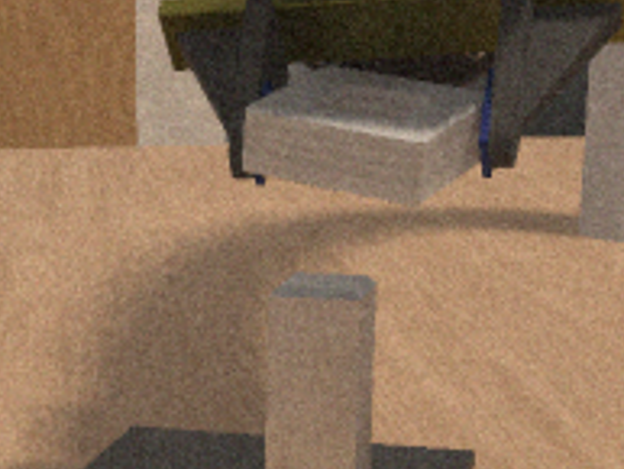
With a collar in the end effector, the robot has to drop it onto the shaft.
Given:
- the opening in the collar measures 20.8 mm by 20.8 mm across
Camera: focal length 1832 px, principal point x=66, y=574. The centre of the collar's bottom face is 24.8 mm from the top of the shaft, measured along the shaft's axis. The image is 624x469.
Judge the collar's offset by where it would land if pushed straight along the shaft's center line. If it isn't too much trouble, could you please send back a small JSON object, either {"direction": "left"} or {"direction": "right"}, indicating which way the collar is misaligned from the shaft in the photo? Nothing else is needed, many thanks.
{"direction": "right"}
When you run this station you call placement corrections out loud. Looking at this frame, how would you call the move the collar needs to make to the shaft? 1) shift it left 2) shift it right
1
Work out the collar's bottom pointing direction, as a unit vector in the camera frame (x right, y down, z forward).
[-0.01, 0.86, 0.51]
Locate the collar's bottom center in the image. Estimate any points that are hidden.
x=366, y=162
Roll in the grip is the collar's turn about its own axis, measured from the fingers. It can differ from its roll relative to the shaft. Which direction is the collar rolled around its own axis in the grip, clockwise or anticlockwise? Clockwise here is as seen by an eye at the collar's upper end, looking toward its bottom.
clockwise
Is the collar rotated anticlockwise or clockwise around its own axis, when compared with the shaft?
clockwise
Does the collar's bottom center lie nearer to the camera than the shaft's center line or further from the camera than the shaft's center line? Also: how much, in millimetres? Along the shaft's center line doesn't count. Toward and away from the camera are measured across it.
Unclear from this view: probably between 4.0 mm nearer and 12.0 mm further. I'd look again from closer, or from another side.
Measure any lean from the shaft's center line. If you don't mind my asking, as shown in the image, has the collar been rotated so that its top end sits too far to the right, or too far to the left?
Its top end sits 3° too far to the right.
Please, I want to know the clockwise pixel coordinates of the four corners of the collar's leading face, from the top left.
x=238, y=170, x=323, y=123, x=492, y=155, x=416, y=207
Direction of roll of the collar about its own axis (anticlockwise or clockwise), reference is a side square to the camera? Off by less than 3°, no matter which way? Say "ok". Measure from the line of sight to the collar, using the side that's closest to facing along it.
clockwise
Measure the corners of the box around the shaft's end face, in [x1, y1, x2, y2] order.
[279, 272, 366, 289]
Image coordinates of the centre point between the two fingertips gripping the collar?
x=368, y=165
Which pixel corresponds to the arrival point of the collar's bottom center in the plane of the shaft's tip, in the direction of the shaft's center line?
x=362, y=275
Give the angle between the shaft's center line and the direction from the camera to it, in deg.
79°
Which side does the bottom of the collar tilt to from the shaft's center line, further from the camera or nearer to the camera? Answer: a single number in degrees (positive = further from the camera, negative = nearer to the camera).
10
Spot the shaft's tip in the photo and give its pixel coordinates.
x=323, y=280
